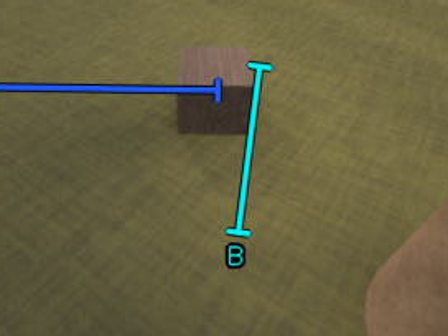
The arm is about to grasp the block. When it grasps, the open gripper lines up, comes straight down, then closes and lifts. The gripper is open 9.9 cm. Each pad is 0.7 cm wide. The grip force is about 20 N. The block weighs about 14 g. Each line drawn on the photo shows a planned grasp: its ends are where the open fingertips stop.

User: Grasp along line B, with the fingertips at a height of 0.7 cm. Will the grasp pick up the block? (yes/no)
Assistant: no
